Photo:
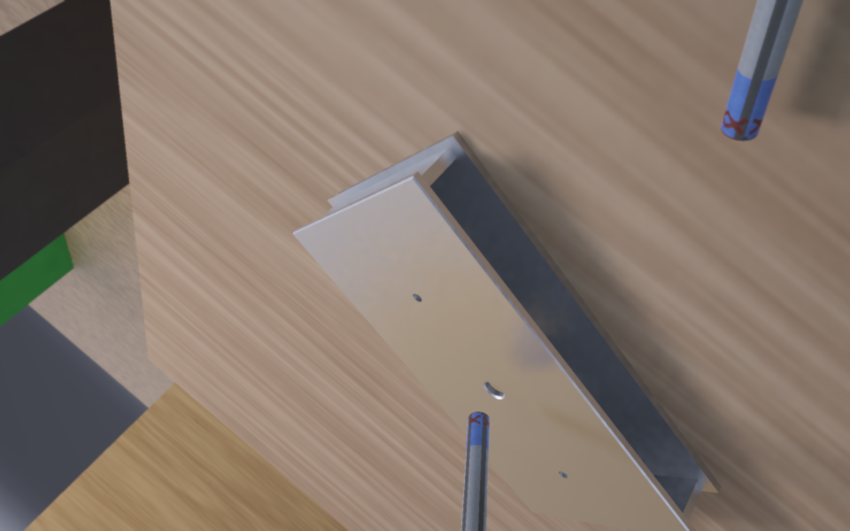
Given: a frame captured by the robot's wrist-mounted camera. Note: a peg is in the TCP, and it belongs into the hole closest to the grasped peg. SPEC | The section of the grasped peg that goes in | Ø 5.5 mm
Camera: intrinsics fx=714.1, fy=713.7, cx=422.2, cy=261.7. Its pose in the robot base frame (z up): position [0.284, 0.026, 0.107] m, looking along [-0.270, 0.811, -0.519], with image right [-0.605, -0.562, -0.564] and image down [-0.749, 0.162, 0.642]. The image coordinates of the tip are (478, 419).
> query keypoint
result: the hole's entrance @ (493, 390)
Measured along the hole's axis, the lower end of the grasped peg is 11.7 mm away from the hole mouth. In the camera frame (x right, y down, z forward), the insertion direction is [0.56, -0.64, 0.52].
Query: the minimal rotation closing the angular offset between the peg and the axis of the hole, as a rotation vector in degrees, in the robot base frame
[-31, 9, 0]
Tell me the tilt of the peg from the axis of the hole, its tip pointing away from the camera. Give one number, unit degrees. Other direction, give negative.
23
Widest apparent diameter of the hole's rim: 22 px
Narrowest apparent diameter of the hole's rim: 10 px
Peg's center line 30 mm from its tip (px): (474, 520)
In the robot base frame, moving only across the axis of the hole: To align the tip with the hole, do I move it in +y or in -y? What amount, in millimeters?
+y, 4.9 mm
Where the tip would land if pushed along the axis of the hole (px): (502, 385)
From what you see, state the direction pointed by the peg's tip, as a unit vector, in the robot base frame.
[0.15, 0.51, -0.85]
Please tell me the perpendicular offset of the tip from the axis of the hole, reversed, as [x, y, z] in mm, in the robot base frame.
[-1.7, 4.9, 0.0]
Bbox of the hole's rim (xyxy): [484, 383, 503, 397]
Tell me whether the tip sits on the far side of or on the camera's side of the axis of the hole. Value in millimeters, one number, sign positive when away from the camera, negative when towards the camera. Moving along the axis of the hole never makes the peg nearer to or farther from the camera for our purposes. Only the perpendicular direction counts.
-5.0
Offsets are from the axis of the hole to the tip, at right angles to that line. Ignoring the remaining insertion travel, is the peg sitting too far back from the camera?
No.
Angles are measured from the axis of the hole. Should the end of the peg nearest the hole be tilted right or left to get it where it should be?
right
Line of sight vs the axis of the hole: 63 degrees
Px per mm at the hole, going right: 3.8
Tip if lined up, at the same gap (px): (471, 423)
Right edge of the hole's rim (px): (502, 396)
